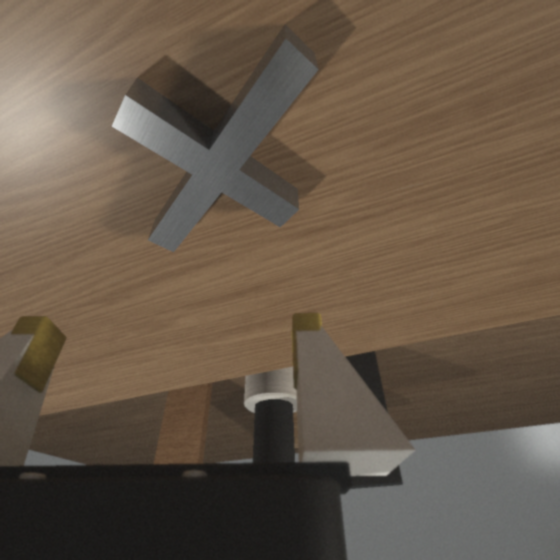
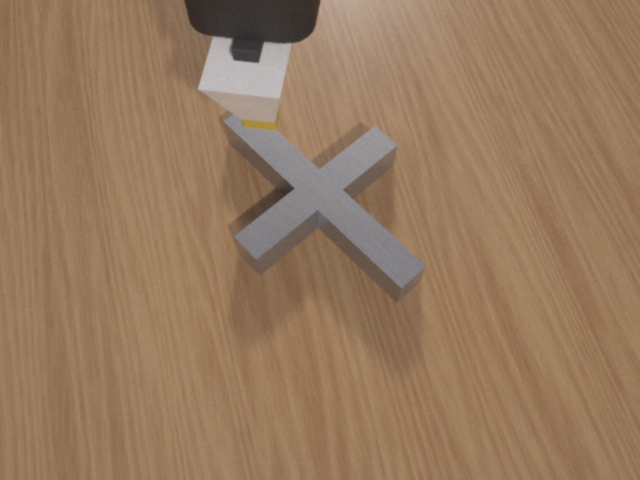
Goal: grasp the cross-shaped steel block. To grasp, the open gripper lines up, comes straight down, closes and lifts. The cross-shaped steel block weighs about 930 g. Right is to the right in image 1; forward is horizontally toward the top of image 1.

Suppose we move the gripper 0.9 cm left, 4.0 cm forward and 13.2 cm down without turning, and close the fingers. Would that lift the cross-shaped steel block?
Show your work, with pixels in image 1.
Open fingertips: (107, 57) and (266, 56)
Their height above the table: 1.1 cm
Way in: a finger hits the cross-shaped steel block at (268, 80).
Answer: No
